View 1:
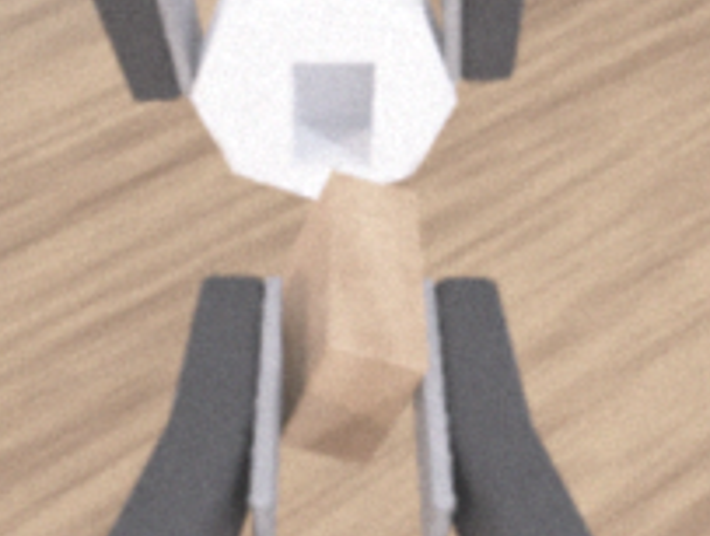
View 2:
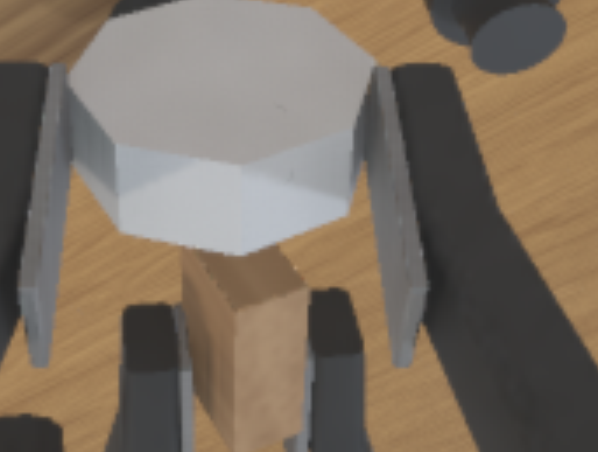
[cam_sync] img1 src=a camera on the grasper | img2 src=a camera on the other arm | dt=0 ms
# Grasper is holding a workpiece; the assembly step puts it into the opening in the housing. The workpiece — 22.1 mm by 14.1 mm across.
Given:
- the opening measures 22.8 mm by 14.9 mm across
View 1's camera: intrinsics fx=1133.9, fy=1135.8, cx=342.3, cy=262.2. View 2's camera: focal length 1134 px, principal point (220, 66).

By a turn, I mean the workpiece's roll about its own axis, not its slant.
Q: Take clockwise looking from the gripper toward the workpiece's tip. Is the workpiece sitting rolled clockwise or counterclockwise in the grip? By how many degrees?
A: clockwise, 20°
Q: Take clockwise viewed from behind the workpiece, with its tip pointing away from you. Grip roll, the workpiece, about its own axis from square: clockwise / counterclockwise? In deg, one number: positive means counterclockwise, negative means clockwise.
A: -20
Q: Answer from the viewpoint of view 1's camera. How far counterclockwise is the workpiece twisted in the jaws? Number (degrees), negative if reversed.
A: -20
